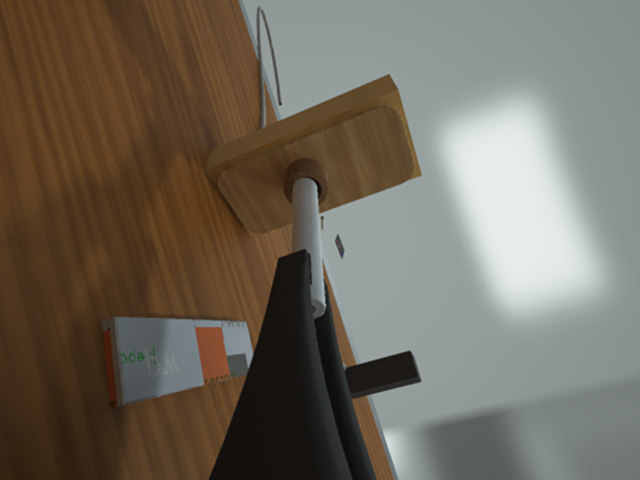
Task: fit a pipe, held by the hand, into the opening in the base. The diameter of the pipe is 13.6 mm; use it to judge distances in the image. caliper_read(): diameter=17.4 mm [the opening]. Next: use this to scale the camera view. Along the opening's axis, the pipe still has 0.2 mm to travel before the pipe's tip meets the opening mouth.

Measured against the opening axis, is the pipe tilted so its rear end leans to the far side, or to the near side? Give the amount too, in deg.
0°

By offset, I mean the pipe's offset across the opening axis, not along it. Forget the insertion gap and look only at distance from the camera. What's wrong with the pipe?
Too close to the camera.

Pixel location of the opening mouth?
[306, 190]

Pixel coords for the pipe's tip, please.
[304, 188]

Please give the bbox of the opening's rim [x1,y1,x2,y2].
[291, 177, 321, 203]

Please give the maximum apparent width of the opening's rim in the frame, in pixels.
31

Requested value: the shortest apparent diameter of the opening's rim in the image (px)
26

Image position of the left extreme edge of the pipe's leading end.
[292, 188]

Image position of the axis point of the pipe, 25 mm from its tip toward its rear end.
[305, 214]

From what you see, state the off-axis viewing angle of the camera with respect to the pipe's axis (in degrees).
32

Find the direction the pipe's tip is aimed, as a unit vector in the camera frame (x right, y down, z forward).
[-0.04, -0.64, 0.76]

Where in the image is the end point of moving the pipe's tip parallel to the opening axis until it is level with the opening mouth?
[304, 188]

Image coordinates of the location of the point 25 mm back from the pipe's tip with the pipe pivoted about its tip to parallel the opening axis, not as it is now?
[305, 214]

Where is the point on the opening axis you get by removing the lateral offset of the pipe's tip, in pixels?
[306, 190]

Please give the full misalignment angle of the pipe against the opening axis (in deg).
0
